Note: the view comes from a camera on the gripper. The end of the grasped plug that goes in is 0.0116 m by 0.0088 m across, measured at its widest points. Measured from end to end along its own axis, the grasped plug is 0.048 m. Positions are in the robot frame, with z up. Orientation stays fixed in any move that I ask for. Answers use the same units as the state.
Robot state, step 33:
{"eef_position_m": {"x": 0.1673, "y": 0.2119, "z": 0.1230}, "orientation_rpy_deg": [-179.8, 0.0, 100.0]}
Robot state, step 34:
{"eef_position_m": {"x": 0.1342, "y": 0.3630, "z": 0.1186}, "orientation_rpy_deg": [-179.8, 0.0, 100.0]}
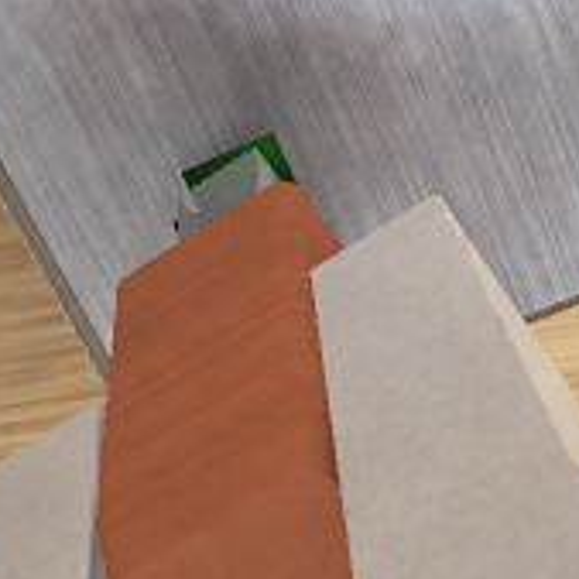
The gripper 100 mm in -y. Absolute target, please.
{"x": 0.1342, "y": 0.2630, "z": 0.1186}

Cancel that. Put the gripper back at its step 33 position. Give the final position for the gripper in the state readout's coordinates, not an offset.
{"x": 0.1673, "y": 0.2119, "z": 0.1230}
